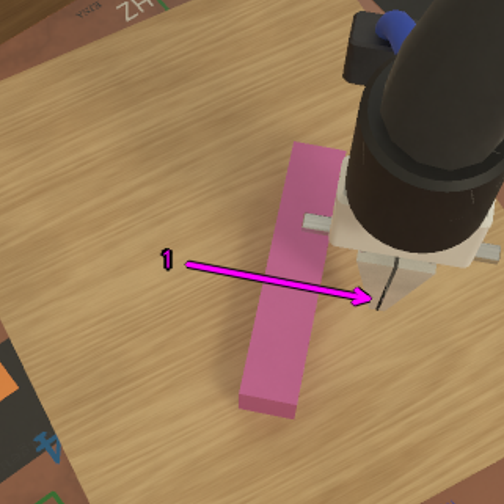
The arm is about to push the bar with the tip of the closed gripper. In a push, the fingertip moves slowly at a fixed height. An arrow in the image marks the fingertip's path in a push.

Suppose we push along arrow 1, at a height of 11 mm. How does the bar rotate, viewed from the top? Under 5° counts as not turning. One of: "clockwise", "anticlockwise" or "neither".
anticlockwise
